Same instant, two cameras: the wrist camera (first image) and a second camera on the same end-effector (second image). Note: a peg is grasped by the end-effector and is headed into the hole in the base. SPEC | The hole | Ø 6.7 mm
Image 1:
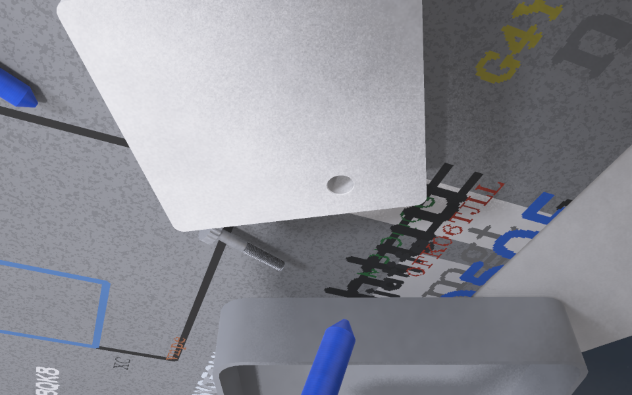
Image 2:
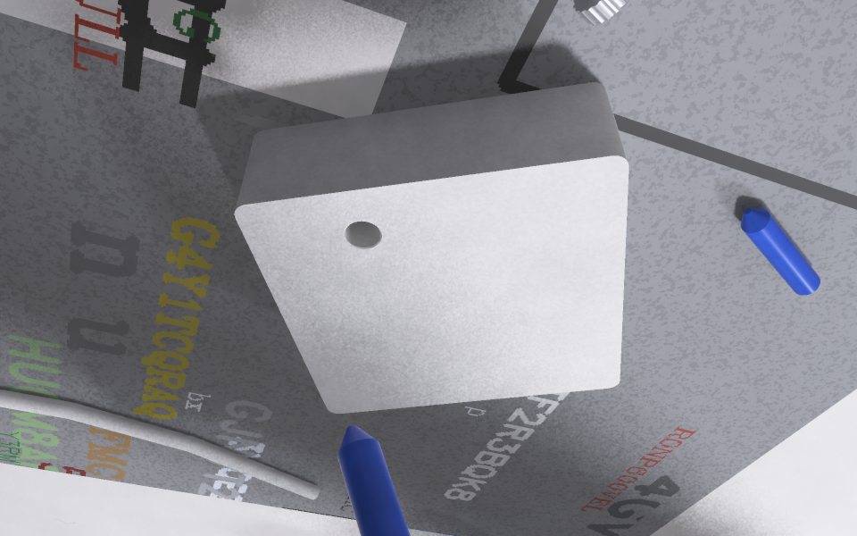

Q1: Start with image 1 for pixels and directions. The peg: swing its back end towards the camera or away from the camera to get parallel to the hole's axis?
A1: Away
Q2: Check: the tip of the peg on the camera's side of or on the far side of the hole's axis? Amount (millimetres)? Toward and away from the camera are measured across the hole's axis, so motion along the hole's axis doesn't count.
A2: Camera's side, 1 mm
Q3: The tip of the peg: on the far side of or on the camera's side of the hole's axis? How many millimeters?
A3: Camera's side, 1 mm
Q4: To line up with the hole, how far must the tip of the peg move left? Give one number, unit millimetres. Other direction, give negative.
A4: 0
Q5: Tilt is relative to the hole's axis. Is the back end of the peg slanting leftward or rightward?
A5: It slants leftward.
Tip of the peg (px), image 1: (345, 321)
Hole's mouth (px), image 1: (340, 185)
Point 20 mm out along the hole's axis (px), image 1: (343, 246)
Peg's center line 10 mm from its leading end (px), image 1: (331, 362)
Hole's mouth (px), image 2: (362, 235)
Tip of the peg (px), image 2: (351, 428)
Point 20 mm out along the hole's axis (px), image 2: (356, 318)
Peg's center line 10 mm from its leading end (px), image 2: (370, 488)
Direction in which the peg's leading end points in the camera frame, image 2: [-0.33, -0.74, 0.59]
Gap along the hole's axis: 41 mm
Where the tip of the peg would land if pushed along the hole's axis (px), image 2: (365, 239)
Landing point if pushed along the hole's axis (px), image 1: (338, 182)
